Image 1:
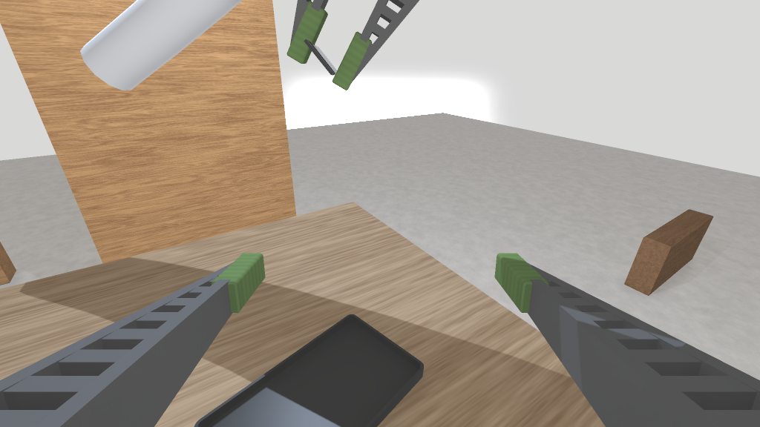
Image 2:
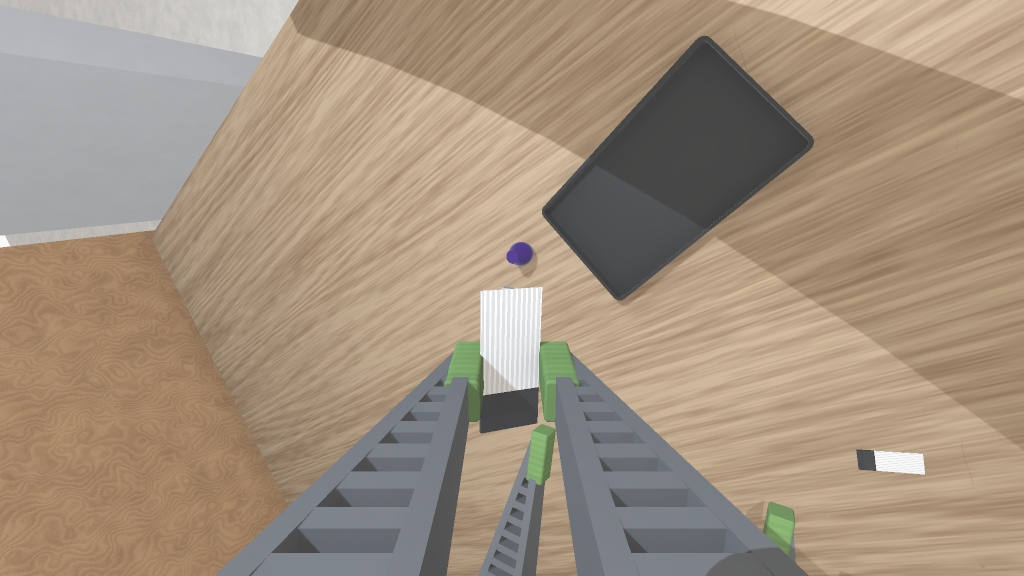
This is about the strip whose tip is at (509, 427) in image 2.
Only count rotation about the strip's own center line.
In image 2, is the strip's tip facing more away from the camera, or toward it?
away
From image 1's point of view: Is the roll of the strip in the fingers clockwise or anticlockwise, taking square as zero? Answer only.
clockwise
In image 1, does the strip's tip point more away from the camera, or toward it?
toward
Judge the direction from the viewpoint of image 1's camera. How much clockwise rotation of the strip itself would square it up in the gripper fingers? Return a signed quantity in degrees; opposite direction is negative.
-21
